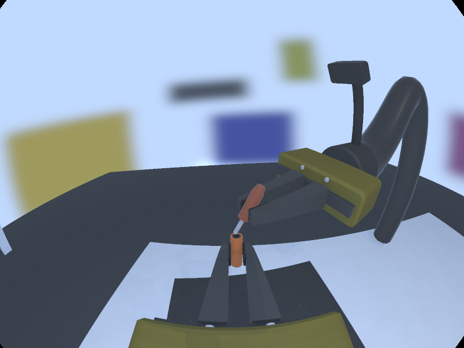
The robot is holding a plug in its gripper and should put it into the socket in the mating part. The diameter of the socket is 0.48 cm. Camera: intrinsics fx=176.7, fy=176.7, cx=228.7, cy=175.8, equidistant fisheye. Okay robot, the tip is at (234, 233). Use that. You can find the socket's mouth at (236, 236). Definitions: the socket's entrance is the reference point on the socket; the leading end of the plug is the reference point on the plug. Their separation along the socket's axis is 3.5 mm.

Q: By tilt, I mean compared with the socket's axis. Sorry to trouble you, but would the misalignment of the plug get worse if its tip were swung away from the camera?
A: Yes

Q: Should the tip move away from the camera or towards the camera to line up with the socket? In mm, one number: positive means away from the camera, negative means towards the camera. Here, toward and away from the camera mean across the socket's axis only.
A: 1

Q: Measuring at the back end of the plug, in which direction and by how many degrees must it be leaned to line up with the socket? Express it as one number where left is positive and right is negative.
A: +25°
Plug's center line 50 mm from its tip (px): (261, 186)
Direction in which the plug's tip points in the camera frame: [-0.40, 0.86, 0.32]
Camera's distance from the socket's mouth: 16.4 cm
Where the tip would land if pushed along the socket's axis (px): (234, 236)
